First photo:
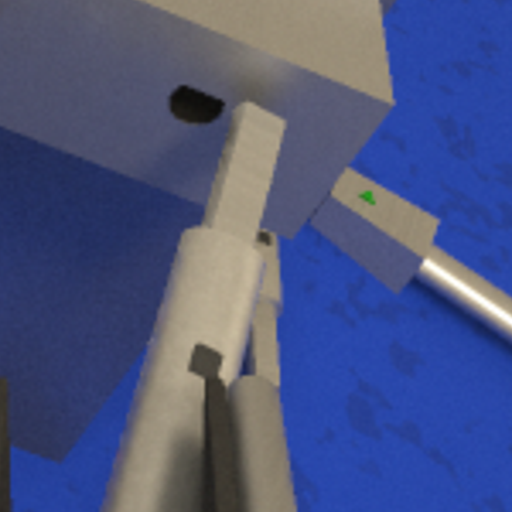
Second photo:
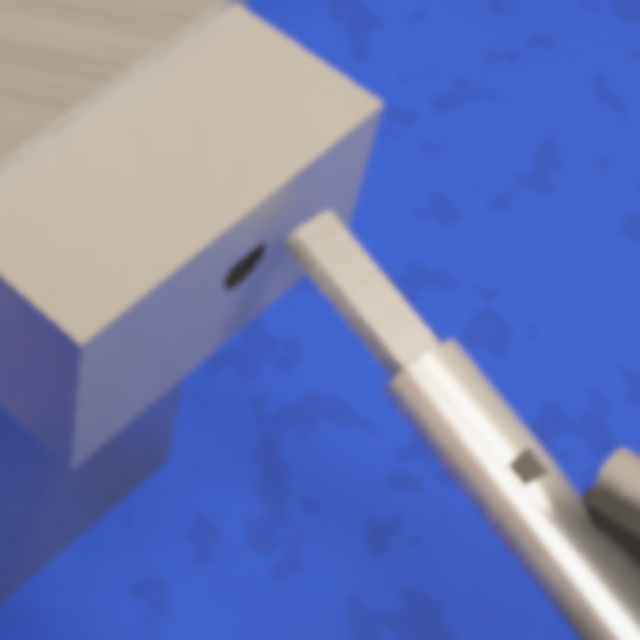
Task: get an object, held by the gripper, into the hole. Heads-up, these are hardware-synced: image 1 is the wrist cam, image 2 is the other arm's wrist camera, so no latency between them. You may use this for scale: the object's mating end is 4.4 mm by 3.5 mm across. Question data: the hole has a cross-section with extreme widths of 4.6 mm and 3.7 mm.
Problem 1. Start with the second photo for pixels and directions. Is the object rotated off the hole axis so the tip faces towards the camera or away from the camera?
towards
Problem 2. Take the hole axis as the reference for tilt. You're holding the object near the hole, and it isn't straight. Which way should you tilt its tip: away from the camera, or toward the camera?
away
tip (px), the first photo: (259, 117)
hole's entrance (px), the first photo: (196, 104)
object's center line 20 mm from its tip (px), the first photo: (202, 329)
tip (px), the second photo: (306, 226)
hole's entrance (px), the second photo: (244, 266)
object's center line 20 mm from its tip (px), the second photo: (475, 436)
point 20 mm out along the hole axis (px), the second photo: (453, 428)
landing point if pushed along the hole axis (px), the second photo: (288, 213)
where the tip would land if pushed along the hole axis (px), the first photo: (259, 102)
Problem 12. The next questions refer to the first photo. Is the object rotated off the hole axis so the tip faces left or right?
right
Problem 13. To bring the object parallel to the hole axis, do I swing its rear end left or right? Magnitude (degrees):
13° right
